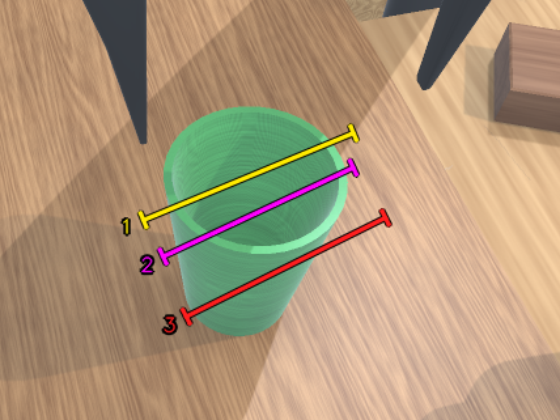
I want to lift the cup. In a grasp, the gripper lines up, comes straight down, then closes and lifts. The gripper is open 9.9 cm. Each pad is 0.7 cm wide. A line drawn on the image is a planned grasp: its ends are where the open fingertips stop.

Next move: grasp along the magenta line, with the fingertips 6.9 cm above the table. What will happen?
It's held firmly, and lifts cleanly.
